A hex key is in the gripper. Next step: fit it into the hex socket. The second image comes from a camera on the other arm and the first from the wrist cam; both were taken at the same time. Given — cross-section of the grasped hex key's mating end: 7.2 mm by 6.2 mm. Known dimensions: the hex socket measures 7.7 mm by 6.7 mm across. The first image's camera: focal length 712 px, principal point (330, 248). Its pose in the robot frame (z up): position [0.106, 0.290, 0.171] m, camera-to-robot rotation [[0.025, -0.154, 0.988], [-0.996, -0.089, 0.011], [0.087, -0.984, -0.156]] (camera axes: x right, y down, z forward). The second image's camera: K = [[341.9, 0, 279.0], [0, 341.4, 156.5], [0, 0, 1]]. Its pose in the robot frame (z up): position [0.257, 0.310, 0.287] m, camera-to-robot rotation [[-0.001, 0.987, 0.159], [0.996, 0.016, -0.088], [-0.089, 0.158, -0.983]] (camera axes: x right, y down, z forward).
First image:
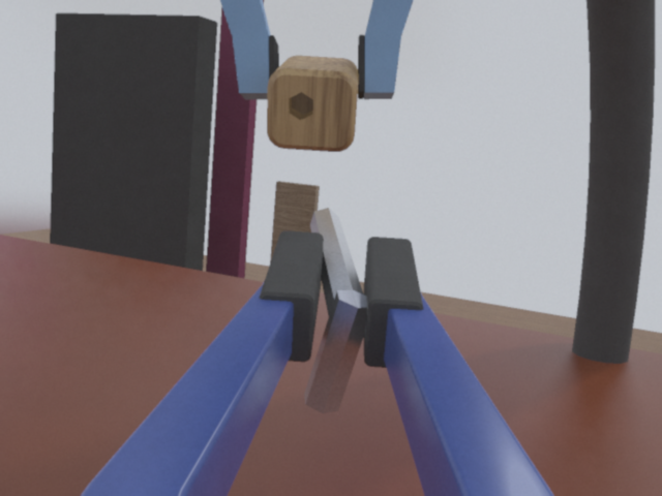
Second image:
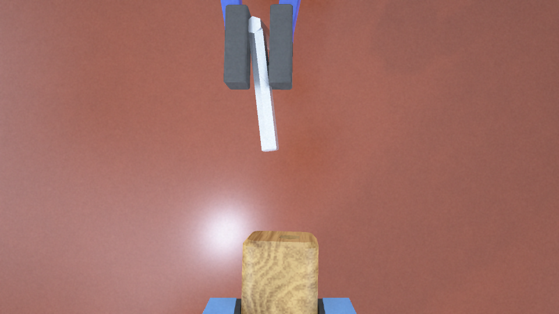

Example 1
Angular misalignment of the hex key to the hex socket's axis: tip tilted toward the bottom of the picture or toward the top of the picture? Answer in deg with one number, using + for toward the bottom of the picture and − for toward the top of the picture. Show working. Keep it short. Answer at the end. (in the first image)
Tip at (324, 220)
50 mm back along its center line: (348, 313)
If it were straight, that would be at (310, 309)
The difference has a component of 3.8 px toward the bottom of the picture
At about 5.13 px/mm, that's 3.8 / 5.13 = 0.7 mm
Its rear end leans asin(0.7 / 50) = 1° that way, so its tip points toward the top of the picture
=> -1
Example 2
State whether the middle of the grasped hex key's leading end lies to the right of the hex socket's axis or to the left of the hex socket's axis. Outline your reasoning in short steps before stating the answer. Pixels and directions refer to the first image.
Tip at (324, 220), hex socket at (301, 106)
Gap along the axis ≈ 30.4 mm
Pushed straight in, it lands at (329, 186)
Its miss has a component of 28.2 px to the right
Scale that way ≈ 3.61 px/mm
Offset = 28.2 / 3.61 = 7.8 mm
=> right
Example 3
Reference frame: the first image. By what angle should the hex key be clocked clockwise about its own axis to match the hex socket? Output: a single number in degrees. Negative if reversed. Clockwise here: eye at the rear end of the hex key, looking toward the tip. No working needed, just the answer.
-13
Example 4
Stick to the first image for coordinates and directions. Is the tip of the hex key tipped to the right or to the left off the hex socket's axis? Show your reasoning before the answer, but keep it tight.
Tip at (324, 220)
50 mm back along its center line: (348, 313)
If it were straight, that would be at (310, 309)
The difference has a component of 38.2 px to the right
At about 5.67 px/mm, that's 38.2 / 5.67 = 6.7 mm
Its rear end leans asin(6.7 / 50) = 8° that way, so its tip points to the left
=> left
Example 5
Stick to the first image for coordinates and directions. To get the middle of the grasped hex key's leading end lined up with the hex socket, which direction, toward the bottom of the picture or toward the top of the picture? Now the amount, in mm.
22.5 mm up
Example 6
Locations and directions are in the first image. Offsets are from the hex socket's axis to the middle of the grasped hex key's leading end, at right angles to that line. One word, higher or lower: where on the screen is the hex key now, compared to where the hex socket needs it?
lower
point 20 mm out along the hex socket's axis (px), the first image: (294, 119)
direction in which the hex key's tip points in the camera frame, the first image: [-0.09, -0.36, 0.93]
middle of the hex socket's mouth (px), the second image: (289, 237)
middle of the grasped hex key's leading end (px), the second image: (270, 150)
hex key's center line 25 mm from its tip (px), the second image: (263, 90)
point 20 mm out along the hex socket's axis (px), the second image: (290, 177)
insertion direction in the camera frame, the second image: [-0.02, 1.00, -0.04]
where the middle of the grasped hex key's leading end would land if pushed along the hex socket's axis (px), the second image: (269, 226)
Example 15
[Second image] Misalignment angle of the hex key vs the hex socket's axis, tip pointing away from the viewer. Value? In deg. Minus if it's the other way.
-1
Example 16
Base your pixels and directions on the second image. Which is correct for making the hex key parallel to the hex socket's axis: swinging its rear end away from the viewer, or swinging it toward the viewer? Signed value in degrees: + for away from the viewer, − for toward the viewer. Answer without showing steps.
-1
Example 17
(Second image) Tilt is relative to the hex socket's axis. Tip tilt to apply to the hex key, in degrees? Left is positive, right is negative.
+8°
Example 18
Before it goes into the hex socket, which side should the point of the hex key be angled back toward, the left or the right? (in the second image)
It should be angled back toward the left.
